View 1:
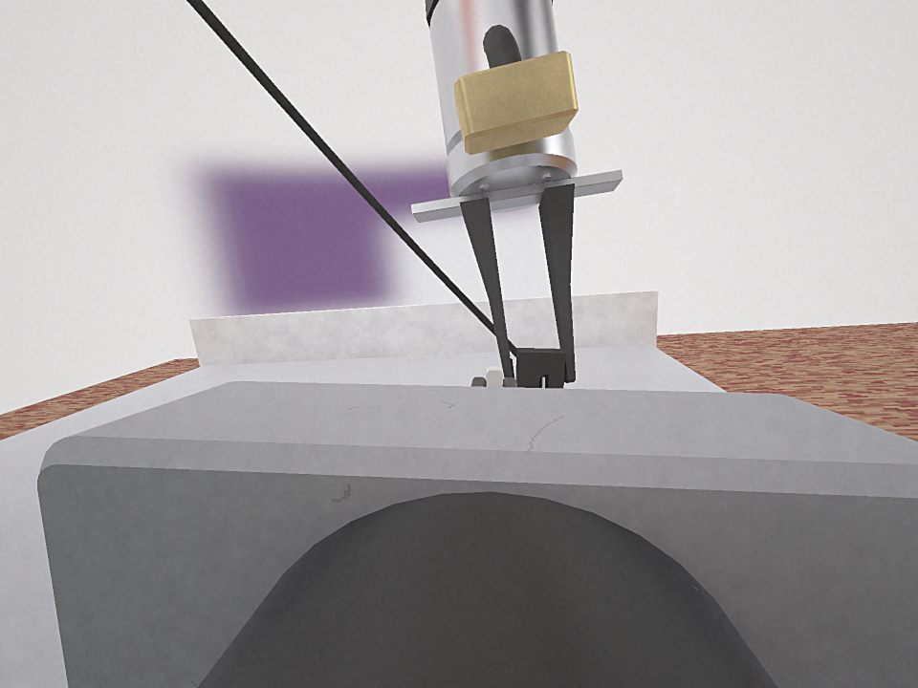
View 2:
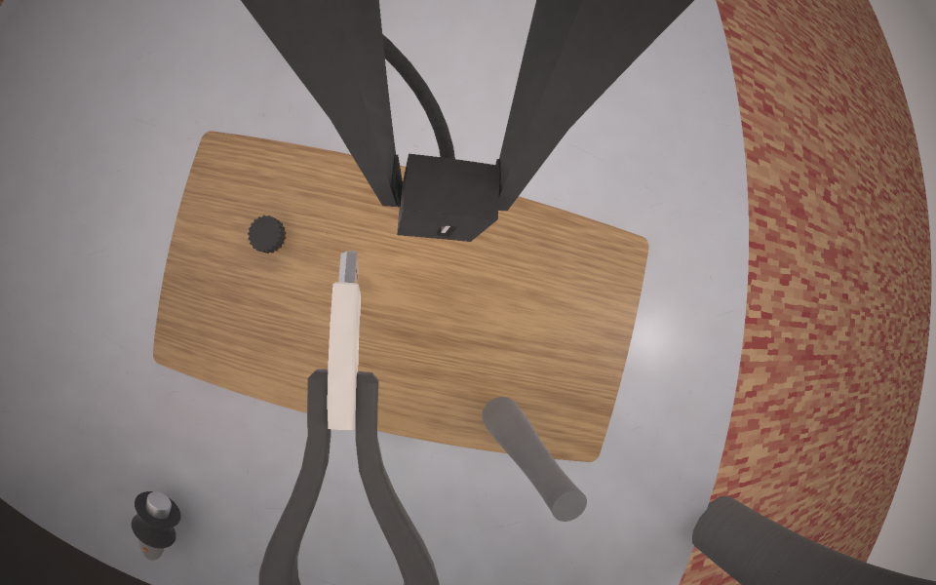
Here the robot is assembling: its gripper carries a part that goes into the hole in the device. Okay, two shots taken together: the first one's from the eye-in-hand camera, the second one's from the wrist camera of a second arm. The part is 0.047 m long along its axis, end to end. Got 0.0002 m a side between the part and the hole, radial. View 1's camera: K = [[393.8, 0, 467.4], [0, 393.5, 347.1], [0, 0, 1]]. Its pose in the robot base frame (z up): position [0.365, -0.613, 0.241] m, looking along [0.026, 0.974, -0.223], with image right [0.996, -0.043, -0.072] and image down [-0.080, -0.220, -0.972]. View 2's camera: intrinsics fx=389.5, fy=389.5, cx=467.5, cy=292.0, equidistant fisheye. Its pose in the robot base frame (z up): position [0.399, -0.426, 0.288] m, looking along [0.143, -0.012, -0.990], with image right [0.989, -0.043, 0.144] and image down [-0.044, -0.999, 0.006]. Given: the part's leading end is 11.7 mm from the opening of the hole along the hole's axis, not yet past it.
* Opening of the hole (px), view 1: (543, 387)
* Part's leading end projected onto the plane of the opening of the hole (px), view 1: (493, 376)
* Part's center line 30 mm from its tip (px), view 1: (493, 386)
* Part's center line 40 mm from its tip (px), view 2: (343, 402)
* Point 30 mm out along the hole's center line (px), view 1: (551, 403)
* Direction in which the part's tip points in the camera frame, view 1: [0.05, 0.02, 1.00]
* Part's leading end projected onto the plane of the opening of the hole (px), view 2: (354, 219)
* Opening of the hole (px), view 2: (445, 231)
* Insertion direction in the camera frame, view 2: [0.05, -1.00, 0.08]
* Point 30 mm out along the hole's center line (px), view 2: (440, 328)
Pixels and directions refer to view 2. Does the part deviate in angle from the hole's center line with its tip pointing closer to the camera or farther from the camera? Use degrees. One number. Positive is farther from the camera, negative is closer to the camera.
10
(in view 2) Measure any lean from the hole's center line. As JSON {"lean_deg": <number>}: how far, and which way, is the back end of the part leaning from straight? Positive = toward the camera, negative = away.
{"lean_deg": 10}
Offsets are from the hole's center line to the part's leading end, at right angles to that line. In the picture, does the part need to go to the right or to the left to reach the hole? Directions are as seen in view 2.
It needs to go to the right.
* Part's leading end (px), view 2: (350, 258)
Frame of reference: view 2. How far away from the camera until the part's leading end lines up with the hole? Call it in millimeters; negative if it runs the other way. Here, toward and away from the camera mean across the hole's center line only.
7
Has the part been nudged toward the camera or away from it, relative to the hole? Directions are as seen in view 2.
Toward it
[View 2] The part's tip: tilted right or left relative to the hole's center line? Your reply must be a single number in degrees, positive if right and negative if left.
-1
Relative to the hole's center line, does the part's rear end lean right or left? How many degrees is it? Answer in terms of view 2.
Right, 1°
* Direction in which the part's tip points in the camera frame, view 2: [0.00, -0.97, 0.24]
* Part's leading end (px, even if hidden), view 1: (492, 381)
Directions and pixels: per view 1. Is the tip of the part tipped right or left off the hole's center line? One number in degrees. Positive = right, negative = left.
-1
